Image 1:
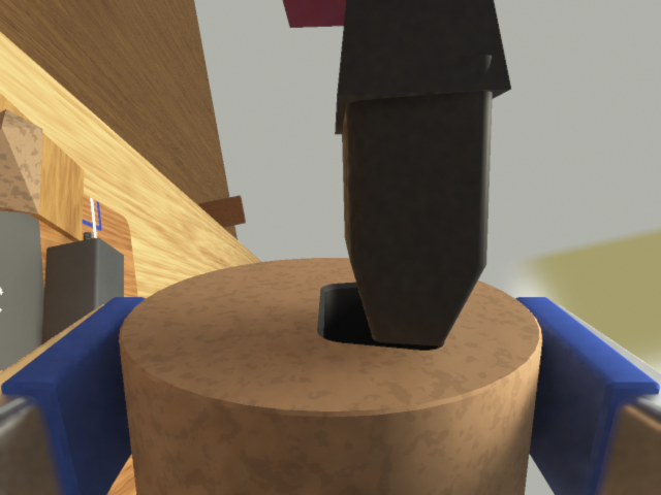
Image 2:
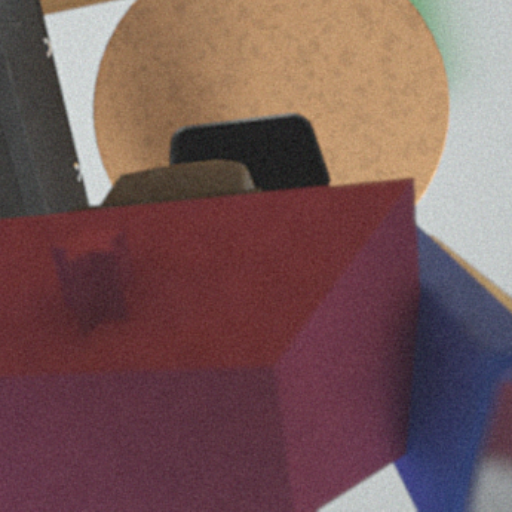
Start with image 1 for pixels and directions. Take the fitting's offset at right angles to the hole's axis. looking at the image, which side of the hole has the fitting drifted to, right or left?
right
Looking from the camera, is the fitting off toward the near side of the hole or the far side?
Near side
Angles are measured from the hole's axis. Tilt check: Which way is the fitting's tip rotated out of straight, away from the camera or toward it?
The tip is rotated 2° toward the camera.
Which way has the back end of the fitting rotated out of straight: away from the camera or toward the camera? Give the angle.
Away from the camera, 2°
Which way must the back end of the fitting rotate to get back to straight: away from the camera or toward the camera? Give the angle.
Toward the camera, 2°
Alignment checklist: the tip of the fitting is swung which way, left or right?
right
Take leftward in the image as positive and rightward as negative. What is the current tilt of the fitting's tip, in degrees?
-2°
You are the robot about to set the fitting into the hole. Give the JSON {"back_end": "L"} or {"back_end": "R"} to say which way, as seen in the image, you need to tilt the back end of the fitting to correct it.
{"back_end": "R"}
